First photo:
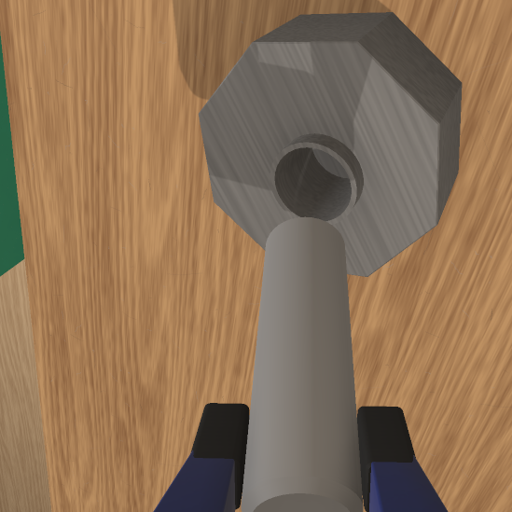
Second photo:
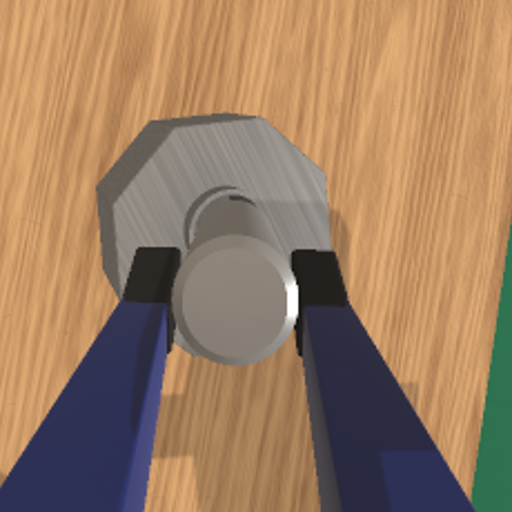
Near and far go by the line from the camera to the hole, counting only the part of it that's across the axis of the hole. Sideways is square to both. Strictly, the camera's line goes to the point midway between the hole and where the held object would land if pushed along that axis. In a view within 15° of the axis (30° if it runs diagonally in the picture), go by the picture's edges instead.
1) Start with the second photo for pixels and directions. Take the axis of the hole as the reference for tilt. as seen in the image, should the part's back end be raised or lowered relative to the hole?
it should be lowered.

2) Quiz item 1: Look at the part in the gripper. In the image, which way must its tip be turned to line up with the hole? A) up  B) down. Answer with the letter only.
A

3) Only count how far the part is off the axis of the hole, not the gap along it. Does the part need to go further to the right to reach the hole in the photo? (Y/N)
Y

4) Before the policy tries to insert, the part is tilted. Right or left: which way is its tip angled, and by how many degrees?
Right, 20 degrees

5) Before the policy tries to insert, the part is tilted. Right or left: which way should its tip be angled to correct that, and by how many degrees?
Left, 20 degrees

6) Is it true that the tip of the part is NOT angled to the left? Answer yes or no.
yes

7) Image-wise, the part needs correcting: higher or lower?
Lower

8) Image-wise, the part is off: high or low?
High

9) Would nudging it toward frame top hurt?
Yes
